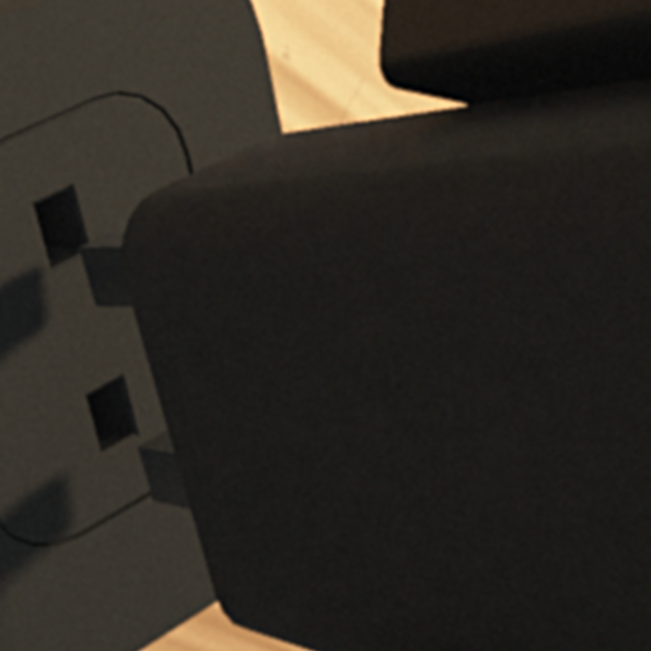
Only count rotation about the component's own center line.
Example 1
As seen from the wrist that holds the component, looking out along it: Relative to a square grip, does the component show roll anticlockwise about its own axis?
Yes
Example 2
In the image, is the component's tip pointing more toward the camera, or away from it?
Away
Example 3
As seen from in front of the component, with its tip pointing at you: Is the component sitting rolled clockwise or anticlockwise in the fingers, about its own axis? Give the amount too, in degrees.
Clockwise, 26°
